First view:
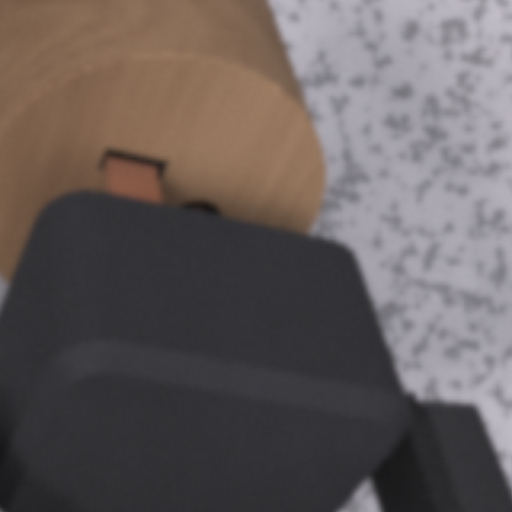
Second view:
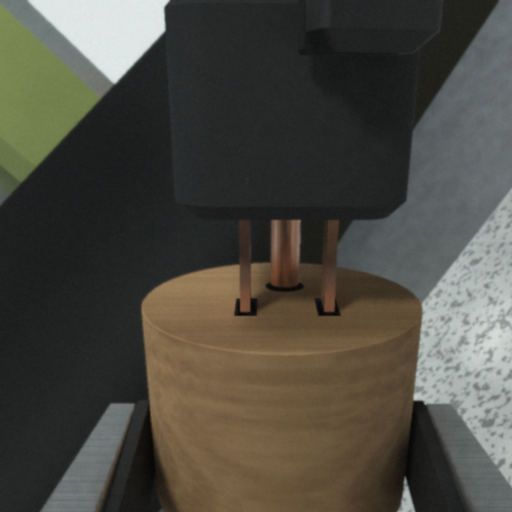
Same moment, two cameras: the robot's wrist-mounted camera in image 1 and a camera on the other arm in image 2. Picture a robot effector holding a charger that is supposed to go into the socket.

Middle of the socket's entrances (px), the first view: (153, 211)
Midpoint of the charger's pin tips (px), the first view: (149, 210)
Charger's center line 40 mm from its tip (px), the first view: (192, 462)
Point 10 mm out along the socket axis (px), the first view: (162, 264)
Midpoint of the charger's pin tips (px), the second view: (285, 296)
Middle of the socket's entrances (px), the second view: (285, 296)
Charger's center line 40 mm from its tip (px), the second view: (289, 18)
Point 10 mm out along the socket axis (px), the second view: (286, 236)
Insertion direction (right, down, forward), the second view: [0.00, 0.91, 0.41]
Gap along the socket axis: 0.2 mm
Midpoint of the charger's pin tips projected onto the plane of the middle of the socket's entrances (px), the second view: (285, 297)
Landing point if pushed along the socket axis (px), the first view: (149, 210)
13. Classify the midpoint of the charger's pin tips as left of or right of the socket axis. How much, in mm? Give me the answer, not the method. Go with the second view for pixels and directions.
0.0 mm
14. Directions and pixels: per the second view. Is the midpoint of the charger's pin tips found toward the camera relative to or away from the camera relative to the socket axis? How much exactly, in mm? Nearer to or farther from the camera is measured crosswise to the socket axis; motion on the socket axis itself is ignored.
Toward, 0.6 mm
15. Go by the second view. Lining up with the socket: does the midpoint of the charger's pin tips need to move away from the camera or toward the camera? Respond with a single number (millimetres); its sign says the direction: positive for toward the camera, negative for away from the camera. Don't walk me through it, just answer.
-0.6
